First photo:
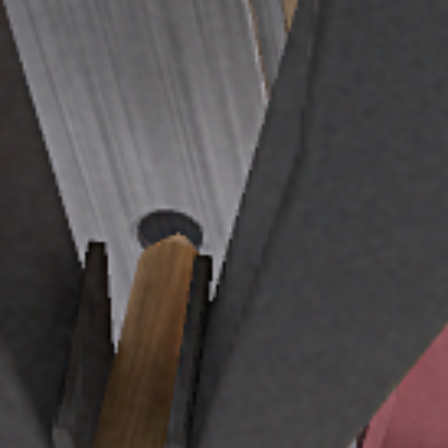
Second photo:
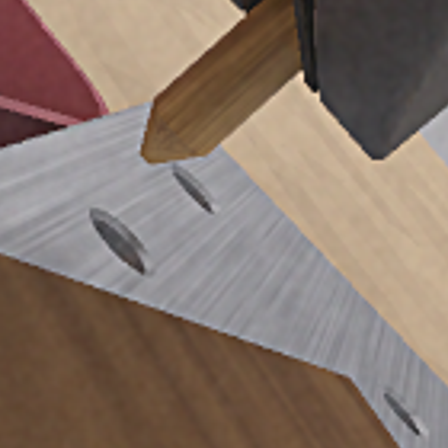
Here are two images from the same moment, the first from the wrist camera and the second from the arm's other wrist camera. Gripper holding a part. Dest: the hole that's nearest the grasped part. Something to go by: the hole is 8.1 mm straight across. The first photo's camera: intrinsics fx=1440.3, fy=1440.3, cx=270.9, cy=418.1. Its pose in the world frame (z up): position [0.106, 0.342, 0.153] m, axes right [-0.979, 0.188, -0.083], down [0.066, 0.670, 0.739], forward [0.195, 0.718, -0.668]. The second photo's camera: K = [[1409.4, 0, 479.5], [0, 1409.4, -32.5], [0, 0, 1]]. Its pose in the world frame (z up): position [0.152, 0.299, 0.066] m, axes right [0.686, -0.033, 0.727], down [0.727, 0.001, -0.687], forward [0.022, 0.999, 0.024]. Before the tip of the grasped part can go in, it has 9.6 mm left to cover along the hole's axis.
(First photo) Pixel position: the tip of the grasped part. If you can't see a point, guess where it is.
(179, 240)

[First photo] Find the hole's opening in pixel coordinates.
(168, 240)

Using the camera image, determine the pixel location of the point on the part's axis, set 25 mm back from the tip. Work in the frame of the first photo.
(143, 405)

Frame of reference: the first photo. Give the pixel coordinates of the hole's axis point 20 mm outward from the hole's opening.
(145, 358)

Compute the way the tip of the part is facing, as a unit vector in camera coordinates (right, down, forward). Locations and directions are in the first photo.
[0.10, -0.74, 0.66]

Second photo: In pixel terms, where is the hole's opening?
(123, 242)

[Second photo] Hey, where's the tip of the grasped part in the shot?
(145, 158)

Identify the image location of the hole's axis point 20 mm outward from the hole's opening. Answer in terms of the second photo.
(260, 112)

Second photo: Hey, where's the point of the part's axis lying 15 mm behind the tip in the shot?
(256, 58)

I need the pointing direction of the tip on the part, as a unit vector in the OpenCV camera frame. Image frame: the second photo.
[-0.74, 0.67, -0.03]

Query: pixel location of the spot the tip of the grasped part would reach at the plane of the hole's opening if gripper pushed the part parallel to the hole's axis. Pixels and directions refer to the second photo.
(75, 224)

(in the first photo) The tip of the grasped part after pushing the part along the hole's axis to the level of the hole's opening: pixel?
(190, 185)

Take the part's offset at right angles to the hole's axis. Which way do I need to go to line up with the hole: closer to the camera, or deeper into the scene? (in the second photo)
Deeper into the scene.

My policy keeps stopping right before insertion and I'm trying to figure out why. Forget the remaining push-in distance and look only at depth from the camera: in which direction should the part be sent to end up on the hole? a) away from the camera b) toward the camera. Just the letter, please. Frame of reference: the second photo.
a
